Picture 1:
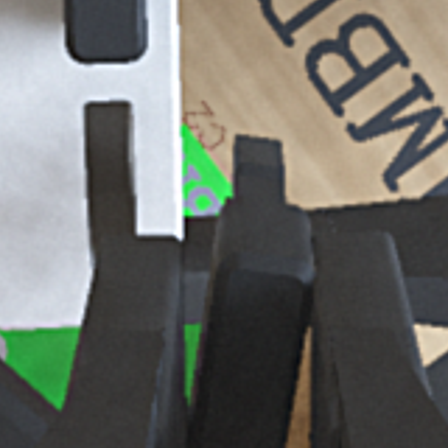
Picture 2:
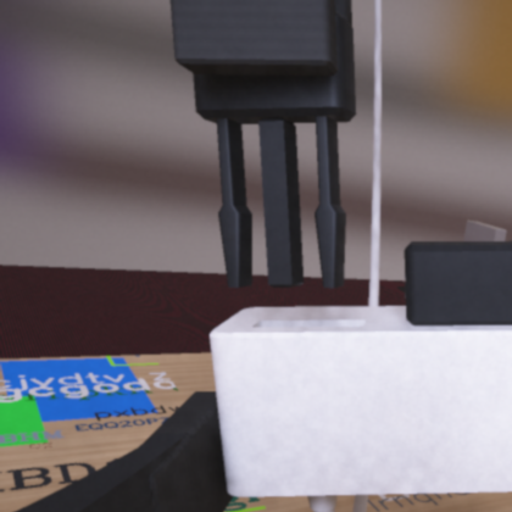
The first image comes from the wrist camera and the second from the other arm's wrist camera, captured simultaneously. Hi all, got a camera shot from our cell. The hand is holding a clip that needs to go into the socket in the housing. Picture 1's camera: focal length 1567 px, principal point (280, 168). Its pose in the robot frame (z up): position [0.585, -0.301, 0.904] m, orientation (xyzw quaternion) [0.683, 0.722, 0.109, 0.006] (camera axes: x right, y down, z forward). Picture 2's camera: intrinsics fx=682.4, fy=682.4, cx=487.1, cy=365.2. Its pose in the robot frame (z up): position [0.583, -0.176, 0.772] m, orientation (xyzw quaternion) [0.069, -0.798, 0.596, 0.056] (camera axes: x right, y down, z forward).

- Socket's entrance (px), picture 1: (110, 187)
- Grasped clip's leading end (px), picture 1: (246, 214)
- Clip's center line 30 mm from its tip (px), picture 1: (247, 343)
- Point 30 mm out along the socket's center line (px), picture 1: (119, 303)
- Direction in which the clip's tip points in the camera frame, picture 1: [-0.02, -0.33, 0.94]
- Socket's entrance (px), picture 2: (310, 323)
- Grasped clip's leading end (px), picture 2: (286, 286)
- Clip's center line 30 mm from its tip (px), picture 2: (275, 82)
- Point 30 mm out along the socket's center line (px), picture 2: (297, 147)
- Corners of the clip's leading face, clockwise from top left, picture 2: (227, 287), (241, 285), (344, 285), (334, 288)
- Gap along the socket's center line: 9 mm
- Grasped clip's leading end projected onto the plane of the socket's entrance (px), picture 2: (291, 342)
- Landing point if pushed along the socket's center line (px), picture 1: (237, 184)

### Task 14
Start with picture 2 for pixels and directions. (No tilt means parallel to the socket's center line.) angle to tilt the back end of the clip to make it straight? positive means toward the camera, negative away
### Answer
+6°

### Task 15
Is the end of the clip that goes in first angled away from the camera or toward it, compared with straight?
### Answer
toward

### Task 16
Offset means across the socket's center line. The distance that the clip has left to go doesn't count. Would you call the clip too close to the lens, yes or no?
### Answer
Yes

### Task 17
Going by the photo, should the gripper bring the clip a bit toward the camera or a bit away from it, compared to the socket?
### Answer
A bit away from the camera, 13 mm.

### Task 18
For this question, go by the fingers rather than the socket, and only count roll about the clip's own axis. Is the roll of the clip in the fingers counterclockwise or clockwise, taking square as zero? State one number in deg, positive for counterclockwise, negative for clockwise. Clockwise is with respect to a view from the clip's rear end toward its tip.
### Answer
-9

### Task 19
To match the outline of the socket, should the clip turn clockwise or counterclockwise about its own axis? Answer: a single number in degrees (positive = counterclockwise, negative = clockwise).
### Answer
9

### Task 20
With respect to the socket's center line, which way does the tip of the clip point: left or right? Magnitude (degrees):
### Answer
Left, 1 deg

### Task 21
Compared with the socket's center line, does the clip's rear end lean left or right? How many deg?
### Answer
Right, 1 deg
